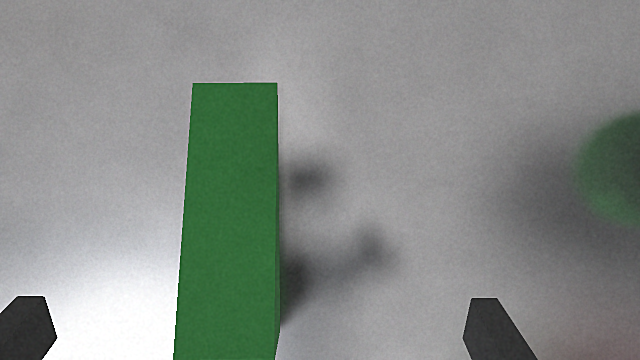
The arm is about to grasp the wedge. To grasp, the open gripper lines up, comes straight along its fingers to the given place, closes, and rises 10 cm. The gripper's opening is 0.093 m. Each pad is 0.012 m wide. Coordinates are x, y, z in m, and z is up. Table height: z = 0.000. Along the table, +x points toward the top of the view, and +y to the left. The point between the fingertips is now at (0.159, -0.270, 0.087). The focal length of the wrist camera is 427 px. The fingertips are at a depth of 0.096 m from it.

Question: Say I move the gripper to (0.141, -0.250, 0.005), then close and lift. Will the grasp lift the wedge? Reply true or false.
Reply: true
